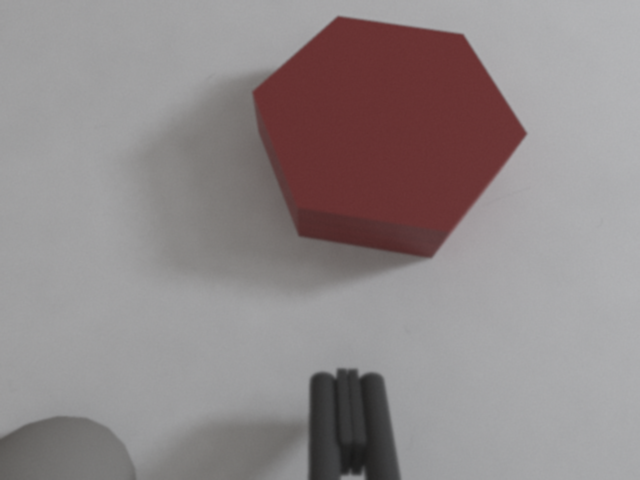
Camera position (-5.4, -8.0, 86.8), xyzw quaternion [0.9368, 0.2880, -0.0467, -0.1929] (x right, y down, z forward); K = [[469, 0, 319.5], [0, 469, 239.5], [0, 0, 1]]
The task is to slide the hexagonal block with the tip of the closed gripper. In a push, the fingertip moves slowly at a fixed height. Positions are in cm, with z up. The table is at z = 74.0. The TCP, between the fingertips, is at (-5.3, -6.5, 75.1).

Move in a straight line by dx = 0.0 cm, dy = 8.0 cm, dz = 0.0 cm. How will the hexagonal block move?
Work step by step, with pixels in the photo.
The push goes from (346, 384) to (490, 152).
In the photo, it goes mostly up.
The center of mass is at (383, 132).
The push's line passes right of the center of mass.
Pushing up, right of the center of mass, turns it counterclockwise.
Answer: It slides, and turns counterclockwise by about 40° (seen from above).
